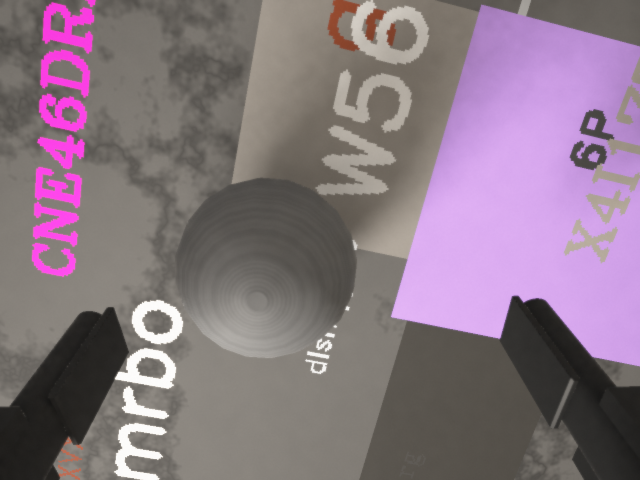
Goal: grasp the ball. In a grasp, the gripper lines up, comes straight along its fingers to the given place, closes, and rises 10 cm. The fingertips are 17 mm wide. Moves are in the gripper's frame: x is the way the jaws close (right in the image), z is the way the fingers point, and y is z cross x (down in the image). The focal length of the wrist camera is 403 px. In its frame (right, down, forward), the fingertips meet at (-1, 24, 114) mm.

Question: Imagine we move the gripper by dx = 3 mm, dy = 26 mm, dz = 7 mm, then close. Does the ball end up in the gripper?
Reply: No
